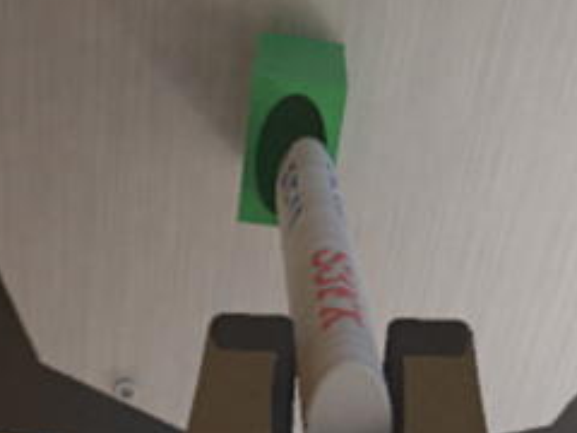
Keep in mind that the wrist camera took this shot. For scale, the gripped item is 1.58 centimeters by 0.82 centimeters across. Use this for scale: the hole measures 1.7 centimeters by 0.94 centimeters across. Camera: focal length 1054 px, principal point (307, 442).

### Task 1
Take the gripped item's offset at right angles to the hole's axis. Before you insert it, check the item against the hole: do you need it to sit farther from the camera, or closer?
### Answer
Closer
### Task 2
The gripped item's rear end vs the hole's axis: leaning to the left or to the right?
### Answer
Right
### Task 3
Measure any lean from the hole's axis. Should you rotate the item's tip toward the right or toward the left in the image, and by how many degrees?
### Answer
Toward the right, 4°
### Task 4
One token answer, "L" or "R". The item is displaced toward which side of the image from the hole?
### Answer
R
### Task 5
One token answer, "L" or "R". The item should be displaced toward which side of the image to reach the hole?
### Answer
L
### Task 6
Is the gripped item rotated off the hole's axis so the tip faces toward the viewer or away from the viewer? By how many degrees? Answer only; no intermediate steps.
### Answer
1° toward
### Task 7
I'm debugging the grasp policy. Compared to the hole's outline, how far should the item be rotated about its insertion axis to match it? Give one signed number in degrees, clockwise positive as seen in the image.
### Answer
7°
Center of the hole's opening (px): (290, 157)
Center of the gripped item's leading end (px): (306, 194)
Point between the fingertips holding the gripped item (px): (339, 345)
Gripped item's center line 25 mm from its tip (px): (321, 281)
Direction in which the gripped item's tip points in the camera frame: [-0.07, -0.59, 0.80]
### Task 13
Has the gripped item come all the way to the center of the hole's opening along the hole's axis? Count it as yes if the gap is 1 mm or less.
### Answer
Yes
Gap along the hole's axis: 0.5 mm
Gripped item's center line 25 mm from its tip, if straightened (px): (305, 276)
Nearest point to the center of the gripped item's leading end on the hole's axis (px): (290, 159)
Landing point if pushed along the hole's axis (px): (306, 192)
